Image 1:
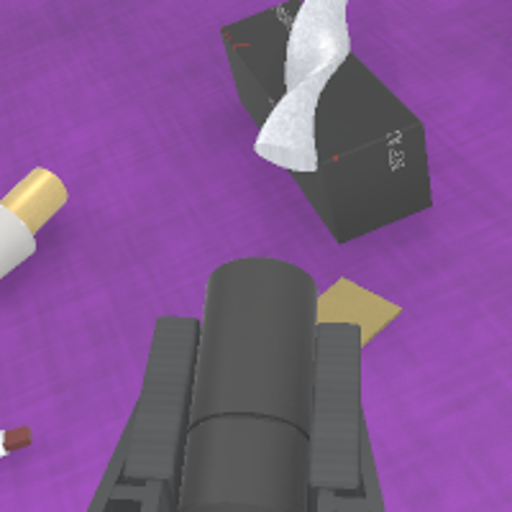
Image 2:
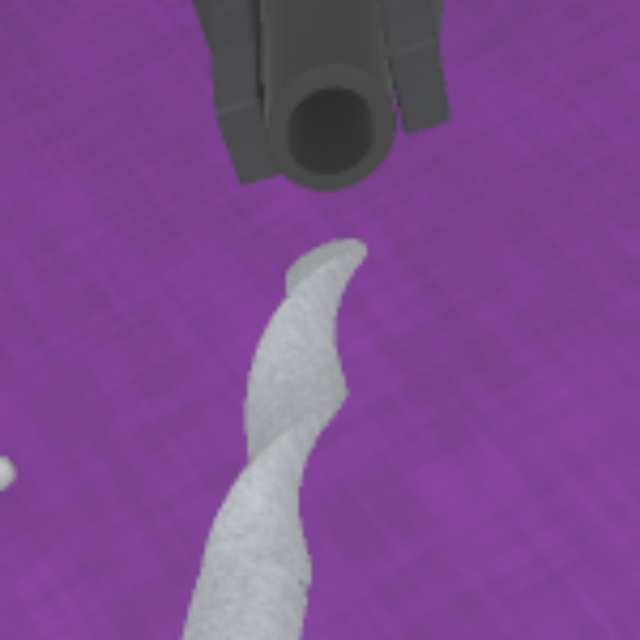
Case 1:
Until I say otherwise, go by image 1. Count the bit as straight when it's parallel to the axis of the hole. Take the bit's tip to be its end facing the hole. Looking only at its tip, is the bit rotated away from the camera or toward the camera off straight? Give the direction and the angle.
Away from the camera, 4°
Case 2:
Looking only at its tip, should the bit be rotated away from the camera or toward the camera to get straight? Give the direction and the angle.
Toward the camera, 4°
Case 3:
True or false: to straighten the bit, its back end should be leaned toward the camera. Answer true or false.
false
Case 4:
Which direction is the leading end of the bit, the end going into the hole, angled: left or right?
left
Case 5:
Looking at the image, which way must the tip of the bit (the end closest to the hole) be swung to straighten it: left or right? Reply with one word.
right
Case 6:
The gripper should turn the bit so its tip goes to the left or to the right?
So the tip goes to the right.
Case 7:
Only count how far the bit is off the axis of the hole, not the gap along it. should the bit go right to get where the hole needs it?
no
